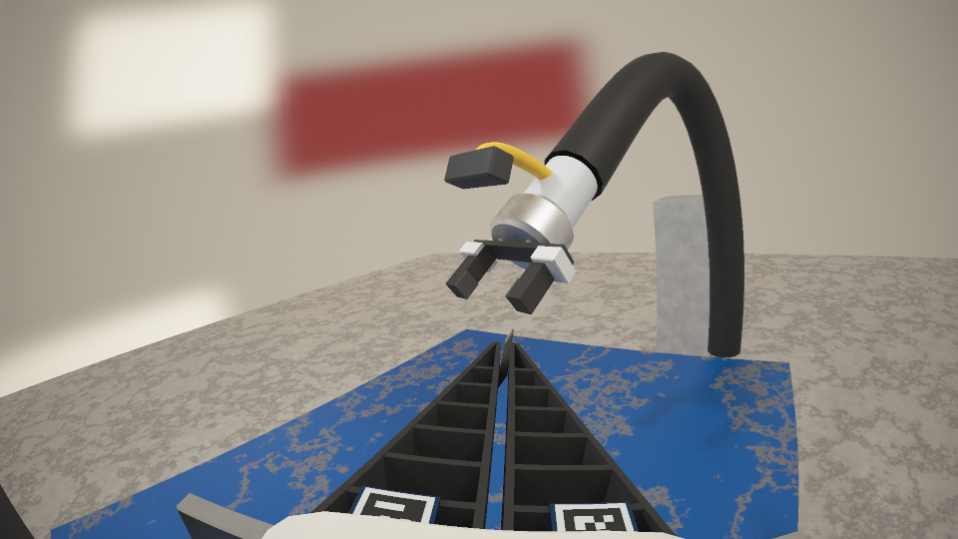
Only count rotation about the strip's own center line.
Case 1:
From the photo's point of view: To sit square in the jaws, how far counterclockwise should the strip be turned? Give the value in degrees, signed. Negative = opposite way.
+28.7
